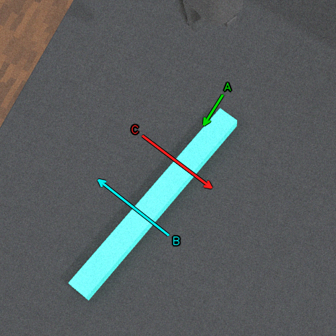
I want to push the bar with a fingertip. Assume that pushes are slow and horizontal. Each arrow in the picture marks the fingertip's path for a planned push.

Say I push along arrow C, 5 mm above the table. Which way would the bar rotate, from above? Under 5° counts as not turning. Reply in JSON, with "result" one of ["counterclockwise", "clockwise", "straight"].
{"result": "clockwise"}
